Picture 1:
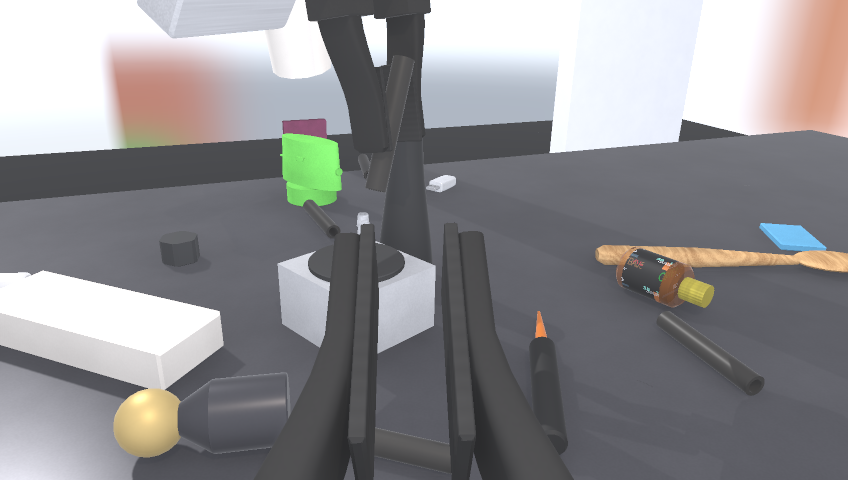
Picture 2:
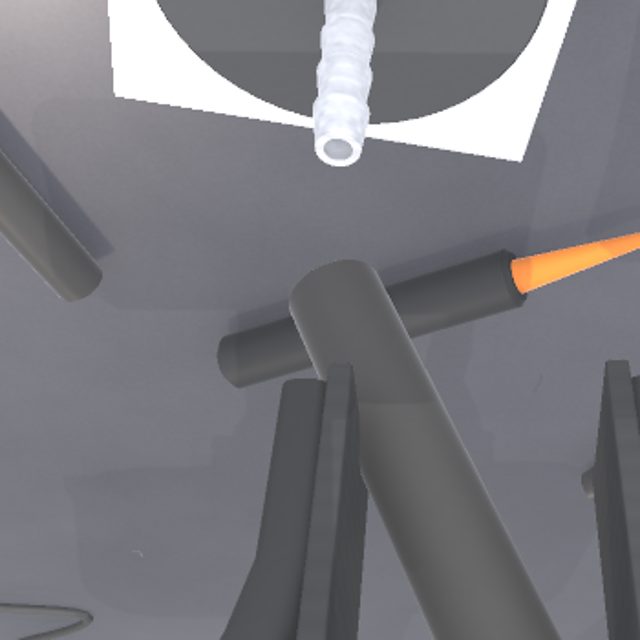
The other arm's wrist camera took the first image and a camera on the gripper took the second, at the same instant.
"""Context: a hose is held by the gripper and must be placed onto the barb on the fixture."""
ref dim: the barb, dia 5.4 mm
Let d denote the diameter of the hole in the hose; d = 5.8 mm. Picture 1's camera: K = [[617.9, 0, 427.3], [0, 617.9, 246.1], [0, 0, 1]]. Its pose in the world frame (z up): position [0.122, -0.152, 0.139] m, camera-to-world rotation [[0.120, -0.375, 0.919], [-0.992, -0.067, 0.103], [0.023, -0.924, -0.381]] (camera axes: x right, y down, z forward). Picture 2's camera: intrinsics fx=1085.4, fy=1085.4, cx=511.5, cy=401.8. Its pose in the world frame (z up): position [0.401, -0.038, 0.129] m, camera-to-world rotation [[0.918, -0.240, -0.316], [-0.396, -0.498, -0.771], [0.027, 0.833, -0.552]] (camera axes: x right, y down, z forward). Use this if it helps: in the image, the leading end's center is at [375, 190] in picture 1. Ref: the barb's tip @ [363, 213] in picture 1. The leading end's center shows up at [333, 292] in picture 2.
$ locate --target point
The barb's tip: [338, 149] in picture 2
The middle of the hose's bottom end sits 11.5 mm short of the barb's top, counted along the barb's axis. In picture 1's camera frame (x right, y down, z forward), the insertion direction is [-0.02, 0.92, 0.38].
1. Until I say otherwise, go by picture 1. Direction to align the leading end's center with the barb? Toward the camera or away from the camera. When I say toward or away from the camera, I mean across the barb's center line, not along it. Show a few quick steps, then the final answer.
Picture 1: leading end at [375, 190], barb at [363, 213]
Picture 2: leading end at [333, 292], barb at [338, 149]
Let g be the gap along the axis, d the offset away from picture 1's camera, and s the offset to the right in picture 1
s ≈ 5.1 mm
In picture 1 it looks 9.3 mm out along the axis: 0.94 g + 0.33 d = 9.3
In picture 2 it looks 12.8 mm out along the axis: 0.69 g - 0.53 d + 0.5 s = 12.8
Solving: g = 11.4 mm, d = -4.4 mm
Answer: away

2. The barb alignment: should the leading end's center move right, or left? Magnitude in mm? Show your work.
Leading end at [375, 190], barb at [363, 213]
Gap along the axis ≈ 11.5 mm
Pushed straight on, it lands at [375, 217]
Its miss has a component of 12.6 px right
Scale that way ≈ 2.44 px/mm
Offset = 12.6 / 2.44 = 5.2 mm
Answer: left, 5.2 mm

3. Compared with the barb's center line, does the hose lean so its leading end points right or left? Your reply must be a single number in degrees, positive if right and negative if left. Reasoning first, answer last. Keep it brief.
Leading end at [375, 190]
50 mm back along its center line: [401, 67]
If it were straight, that would be at [374, 61]
The difference has a component of 29.2 px right
At about 2.6 px/mm, that's 29.2 / 2.6 = 11.2 mm
Its back end leans asin(11.2 / 50) = 13° that way, so its leading end points left
Answer: -13

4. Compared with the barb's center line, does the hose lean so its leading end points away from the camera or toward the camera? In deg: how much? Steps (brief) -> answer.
If it were straight, the hose would be seen about 73° from end-on
It's seen about 92° from end-on
Its back end leans 92 - 73 = 19° away from the camera, so its leading end points toward the camera
Answer: toward, 19 deg
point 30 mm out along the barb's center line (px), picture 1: [361, 142]
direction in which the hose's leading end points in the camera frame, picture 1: [-0.22, 0.98, 0.04]
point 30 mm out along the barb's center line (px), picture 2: [314, 422]
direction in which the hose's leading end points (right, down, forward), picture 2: [-0.42, -0.76, 0.50]
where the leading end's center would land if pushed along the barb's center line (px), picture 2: [341, 201]
